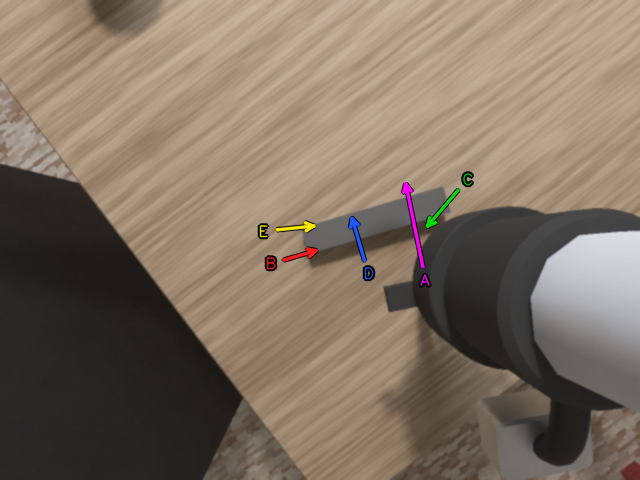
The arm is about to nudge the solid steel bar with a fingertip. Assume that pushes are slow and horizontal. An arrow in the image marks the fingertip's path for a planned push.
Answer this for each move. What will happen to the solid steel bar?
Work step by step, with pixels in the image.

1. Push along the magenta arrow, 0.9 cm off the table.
Center of mass: (374, 220)
Path: (422, 266) to (405, 184)
Looking along the push, its line passes 3.4 cm right of the center of mass.
Pushing on the right turns it counterclockwise.
Answer: It slides, and turns counterclockwise by about 30° (seen from above).
